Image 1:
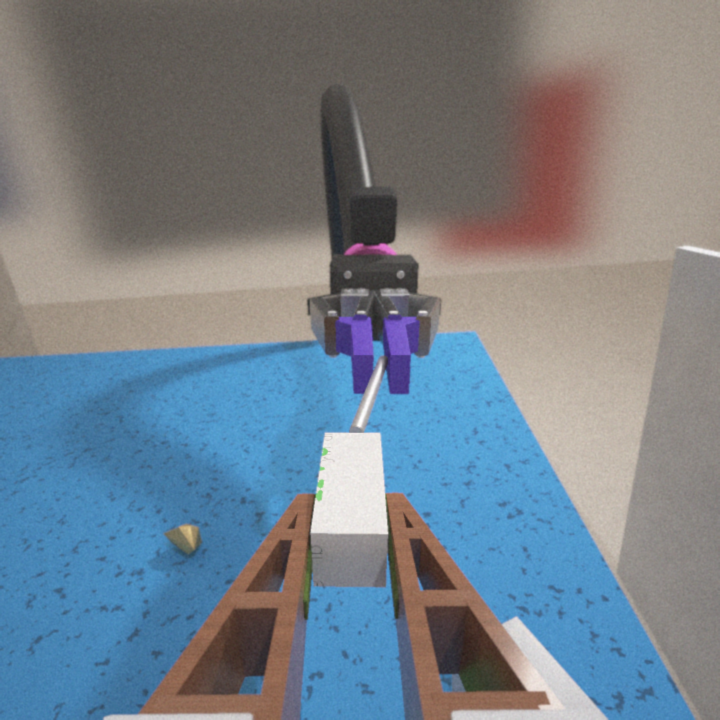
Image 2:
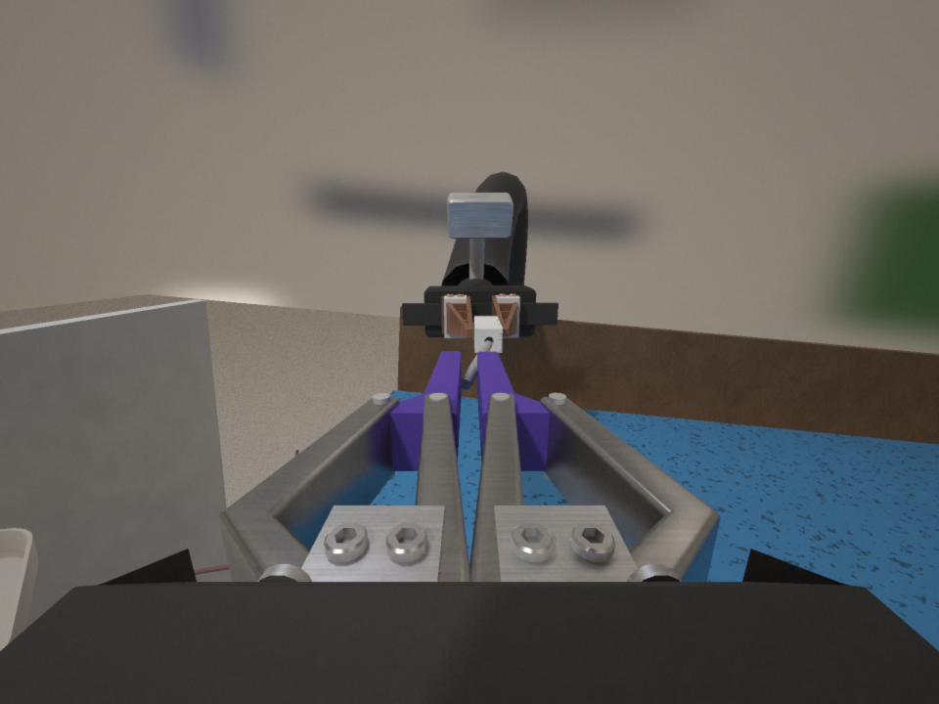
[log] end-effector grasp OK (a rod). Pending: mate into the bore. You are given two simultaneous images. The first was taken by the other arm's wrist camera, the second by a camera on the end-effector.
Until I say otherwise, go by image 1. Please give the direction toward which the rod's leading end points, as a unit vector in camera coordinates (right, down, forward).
[-0.20, 0.37, -0.91]

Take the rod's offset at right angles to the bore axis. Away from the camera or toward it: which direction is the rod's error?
Toward the camera.

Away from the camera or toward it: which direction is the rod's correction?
Away from the camera.

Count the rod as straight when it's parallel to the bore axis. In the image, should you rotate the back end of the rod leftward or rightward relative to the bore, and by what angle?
Leftward, 10.5°

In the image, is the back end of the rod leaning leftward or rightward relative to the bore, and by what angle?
Rightward, 10.5°

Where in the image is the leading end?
(356,432)

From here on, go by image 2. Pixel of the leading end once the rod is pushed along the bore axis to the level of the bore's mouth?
(487,340)

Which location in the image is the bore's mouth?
(489,341)

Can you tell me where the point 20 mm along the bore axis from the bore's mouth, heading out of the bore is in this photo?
(491,350)

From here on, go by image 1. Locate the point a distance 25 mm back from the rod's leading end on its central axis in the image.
(369,397)

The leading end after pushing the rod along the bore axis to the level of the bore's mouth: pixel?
(355,453)

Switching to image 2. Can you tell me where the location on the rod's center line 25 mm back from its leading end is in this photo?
(480,357)

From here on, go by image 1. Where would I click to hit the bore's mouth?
(351,455)

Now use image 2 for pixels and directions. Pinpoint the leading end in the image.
(488,344)

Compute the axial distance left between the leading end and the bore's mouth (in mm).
11
